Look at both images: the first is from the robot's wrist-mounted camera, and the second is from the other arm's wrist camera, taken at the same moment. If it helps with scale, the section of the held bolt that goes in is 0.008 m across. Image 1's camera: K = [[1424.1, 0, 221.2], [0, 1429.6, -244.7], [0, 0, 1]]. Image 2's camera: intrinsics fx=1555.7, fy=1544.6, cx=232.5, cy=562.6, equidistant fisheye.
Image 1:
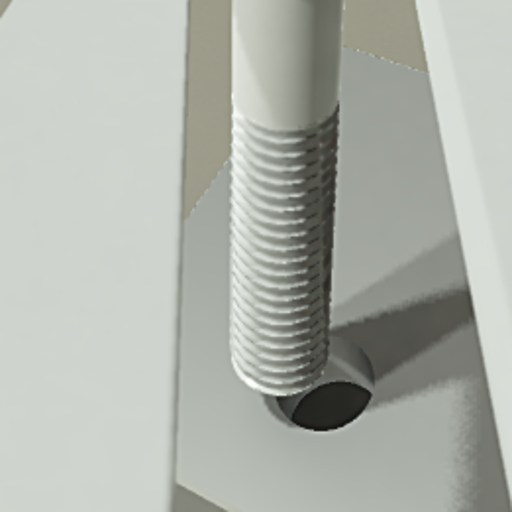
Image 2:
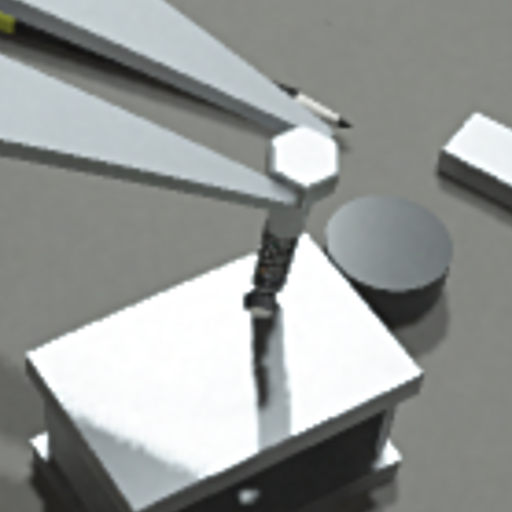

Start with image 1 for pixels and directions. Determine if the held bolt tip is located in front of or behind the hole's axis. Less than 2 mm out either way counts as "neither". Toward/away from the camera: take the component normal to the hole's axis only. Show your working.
Image 1: bottom at (278, 356), hole at (324, 382)
Image 2: bottom at (268, 281), hole at (259, 302)
Let g be the gap along the axis, d the offset away from image 1's camera, and s the offset to the right in image 1
s ≈ -2.9 mm
In image 1 it looks 2.8 mm out along the axis: 0.53 g + 0.85 d + 0.02 s = 2.8
In image 2 it looks 4.6 mm out along the axis: 0.64 g - 0.08 d - 0.76 s = 4.6
Solving: g = 3.9 mm, d = 1.0 mm
So: neither

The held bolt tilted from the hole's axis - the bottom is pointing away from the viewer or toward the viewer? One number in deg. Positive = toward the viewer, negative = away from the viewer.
6
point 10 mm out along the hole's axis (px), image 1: (303, 311)
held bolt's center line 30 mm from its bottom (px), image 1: (286, 60)
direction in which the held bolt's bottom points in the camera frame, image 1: [0.00, 0.89, 0.45]
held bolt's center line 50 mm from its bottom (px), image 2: (302, 163)
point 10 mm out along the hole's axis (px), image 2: (263, 271)
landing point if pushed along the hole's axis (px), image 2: (266, 293)
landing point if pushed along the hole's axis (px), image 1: (287, 383)

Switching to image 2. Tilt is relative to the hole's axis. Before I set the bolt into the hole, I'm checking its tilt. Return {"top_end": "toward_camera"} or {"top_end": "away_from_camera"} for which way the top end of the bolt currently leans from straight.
{"top_end": "toward_camera"}

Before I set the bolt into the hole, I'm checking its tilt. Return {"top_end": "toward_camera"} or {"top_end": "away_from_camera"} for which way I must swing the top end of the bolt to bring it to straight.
{"top_end": "away_from_camera"}

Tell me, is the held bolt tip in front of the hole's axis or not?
no
